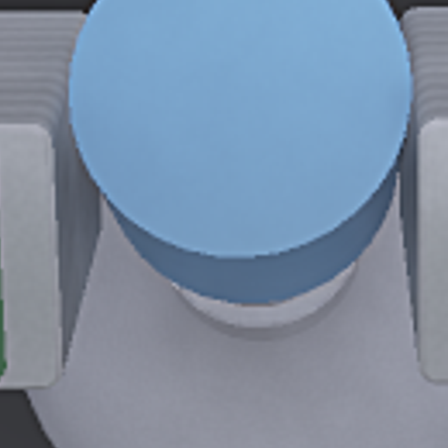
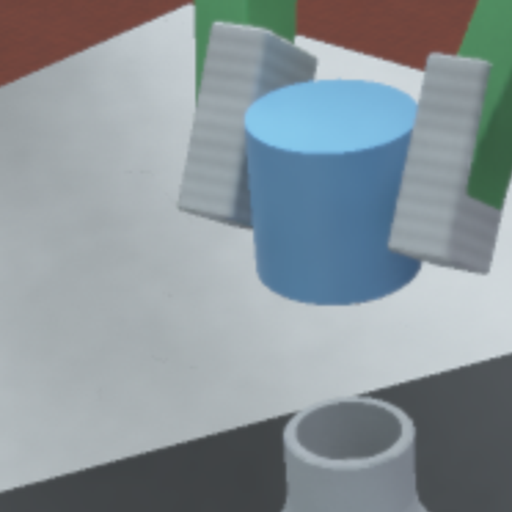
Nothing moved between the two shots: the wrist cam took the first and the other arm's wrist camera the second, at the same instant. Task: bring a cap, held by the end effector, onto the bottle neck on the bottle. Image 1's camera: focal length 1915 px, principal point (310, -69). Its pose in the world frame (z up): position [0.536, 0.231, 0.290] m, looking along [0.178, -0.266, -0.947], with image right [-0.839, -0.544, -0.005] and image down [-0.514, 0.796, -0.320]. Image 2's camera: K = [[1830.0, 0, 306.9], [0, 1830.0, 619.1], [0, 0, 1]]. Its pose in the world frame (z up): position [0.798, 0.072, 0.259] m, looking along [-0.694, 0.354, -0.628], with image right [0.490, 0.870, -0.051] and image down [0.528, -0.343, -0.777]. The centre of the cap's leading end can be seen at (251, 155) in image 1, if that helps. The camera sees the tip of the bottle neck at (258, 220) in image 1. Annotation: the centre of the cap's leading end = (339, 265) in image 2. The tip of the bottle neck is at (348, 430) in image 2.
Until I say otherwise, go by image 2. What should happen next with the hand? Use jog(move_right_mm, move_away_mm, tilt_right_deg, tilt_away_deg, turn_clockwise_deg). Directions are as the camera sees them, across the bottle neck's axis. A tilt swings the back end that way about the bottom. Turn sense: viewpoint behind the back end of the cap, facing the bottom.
jog(0.4, 0.1, 0, 0, 0)

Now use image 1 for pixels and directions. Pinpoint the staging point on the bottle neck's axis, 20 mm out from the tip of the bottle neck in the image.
(252, 184)

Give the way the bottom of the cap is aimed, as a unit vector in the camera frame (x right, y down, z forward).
[0.01, 0.33, 0.95]

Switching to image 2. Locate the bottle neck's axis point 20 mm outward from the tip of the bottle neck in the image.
(344, 330)

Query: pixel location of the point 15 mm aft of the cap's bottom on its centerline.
(335, 180)

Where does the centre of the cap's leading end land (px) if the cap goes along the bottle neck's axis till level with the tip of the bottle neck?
(346, 430)

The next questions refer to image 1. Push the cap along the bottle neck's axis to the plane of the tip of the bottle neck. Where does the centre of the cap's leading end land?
(261, 217)

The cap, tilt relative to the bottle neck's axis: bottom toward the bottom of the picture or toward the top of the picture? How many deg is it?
0 deg
